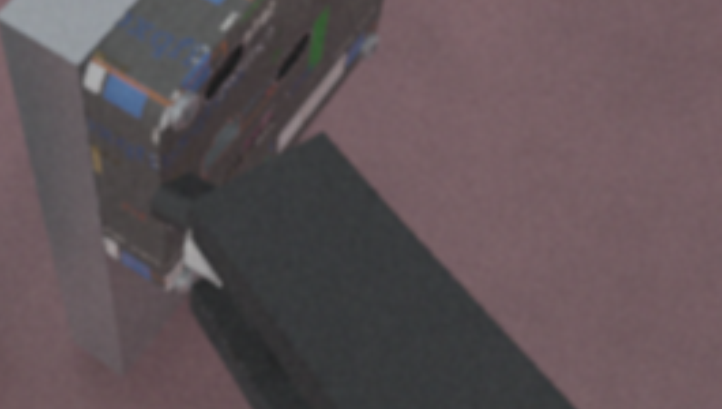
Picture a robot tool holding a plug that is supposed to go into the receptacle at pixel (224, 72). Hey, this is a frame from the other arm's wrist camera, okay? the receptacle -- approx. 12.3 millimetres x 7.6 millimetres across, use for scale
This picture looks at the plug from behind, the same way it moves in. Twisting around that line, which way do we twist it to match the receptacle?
Counterclockwise.
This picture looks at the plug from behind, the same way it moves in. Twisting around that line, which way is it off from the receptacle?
Clockwise.
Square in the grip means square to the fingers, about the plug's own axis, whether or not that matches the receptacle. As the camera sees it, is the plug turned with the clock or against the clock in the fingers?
with
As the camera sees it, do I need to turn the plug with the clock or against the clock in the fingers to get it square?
against
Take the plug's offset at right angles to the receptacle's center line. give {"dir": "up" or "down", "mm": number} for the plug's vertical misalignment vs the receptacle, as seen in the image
{"dir": "down", "mm": 22}
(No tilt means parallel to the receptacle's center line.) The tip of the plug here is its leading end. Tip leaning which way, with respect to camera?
Away from the camera.
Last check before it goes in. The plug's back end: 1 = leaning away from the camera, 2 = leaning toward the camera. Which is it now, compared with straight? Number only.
2
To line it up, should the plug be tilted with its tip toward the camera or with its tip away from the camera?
Tilt it 12.8° with its tip toward the camera.
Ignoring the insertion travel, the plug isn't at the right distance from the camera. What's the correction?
Move it farther from the camera.
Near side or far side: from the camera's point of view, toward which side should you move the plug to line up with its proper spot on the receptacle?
Far side
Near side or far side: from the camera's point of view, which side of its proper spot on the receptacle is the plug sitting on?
Near side
